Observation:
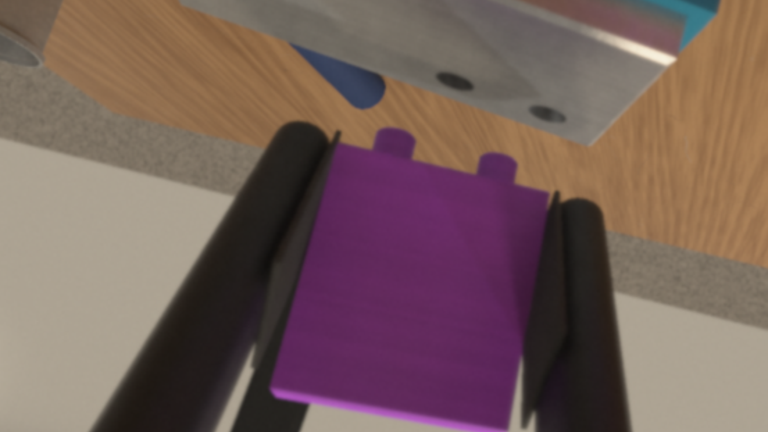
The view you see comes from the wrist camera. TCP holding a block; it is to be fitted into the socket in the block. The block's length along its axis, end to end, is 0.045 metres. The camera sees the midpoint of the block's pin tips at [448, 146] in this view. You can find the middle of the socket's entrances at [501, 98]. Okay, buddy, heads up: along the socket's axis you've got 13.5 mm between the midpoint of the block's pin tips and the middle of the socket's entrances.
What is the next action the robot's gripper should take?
Swing the block's rear end 6° to the left and 3° further from the camera, pivoting on its tip. Move the block 6 mm to the right and 5 mm further from the camera. Then slide it straight in.
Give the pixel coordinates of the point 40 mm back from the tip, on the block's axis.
[395, 383]
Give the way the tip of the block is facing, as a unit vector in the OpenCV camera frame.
[0.16, -0.92, 0.36]
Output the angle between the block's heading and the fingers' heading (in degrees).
43°
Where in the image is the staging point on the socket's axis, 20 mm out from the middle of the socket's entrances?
[468, 199]
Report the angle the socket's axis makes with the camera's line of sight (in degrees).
69°
